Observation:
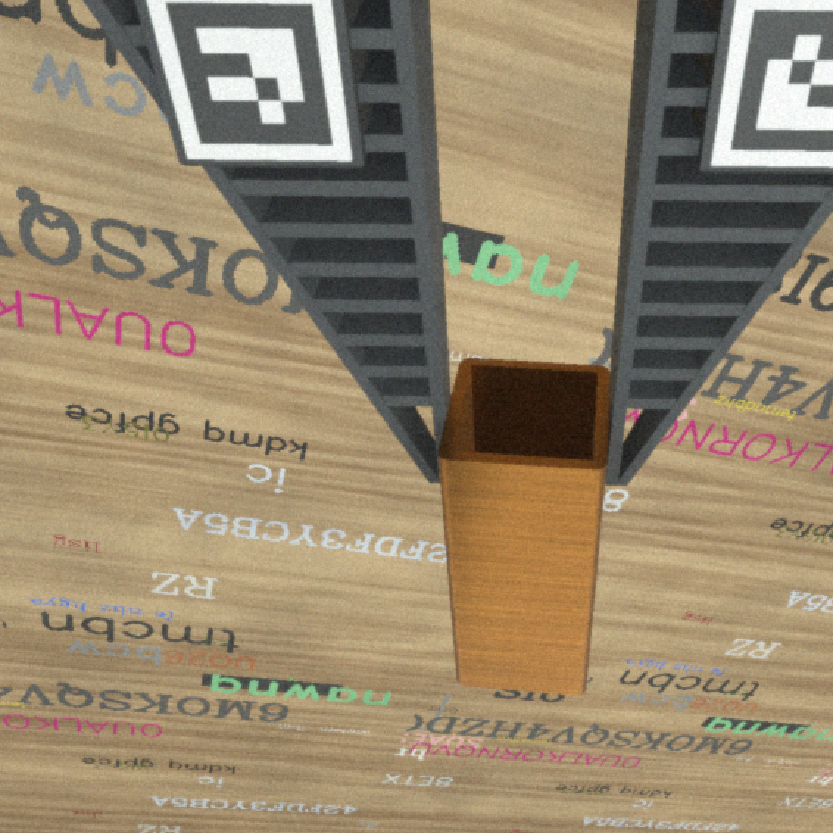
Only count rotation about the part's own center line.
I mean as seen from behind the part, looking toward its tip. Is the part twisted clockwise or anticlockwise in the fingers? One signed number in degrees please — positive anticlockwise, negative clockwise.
-5

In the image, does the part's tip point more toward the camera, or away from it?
Away

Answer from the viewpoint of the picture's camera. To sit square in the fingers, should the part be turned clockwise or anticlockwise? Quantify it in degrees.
5° anticlockwise

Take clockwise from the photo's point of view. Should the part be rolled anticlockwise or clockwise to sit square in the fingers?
Anticlockwise
